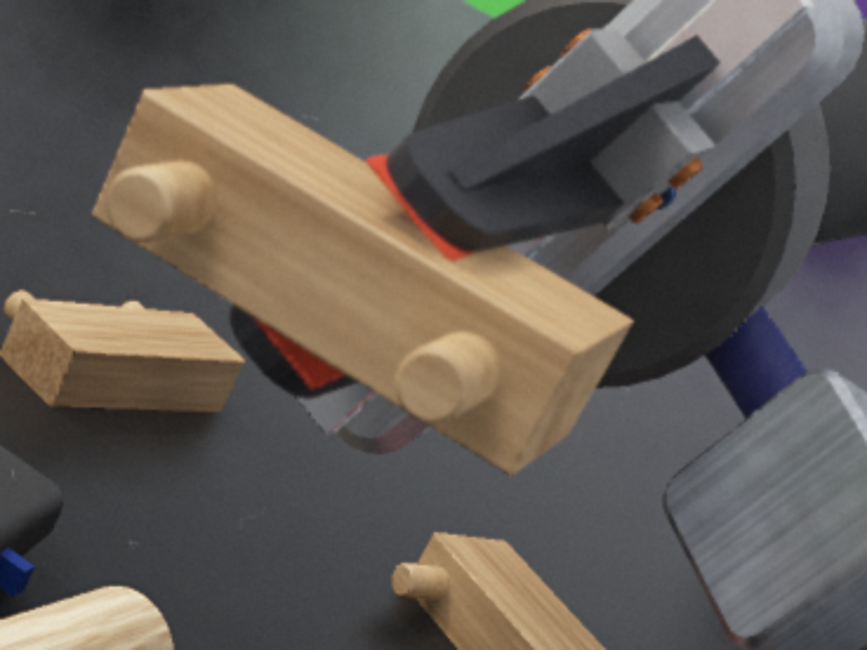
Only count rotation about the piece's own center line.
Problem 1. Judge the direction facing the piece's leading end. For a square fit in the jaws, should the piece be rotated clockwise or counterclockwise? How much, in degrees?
20° clockwise

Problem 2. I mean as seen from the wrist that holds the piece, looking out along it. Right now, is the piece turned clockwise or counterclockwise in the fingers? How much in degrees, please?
20° clockwise

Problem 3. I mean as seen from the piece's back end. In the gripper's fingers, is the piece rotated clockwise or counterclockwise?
clockwise

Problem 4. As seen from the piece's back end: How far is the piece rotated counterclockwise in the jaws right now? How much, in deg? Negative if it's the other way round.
-20
